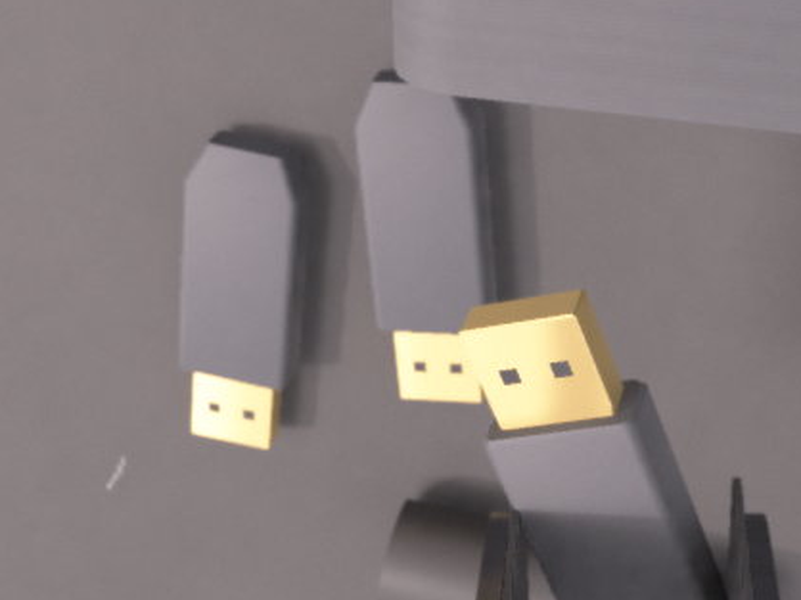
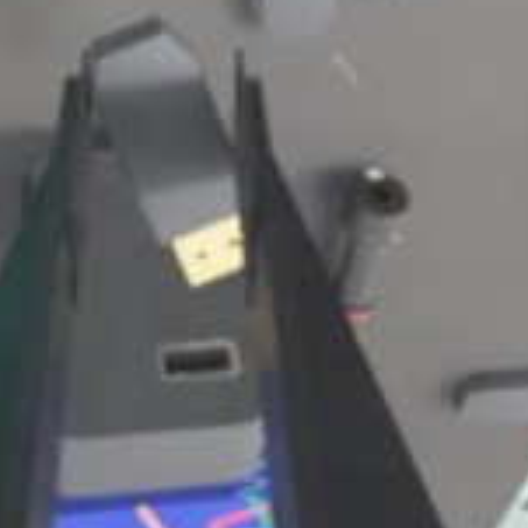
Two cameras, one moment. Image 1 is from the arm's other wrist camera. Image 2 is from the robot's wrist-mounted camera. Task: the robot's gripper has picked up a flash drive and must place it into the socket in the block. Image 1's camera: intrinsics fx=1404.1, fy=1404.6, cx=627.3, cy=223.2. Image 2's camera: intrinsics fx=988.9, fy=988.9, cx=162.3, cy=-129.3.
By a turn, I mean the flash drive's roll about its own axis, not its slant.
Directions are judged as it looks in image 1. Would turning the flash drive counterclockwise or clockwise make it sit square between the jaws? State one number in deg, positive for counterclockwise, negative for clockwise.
12

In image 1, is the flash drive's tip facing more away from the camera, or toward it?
Toward
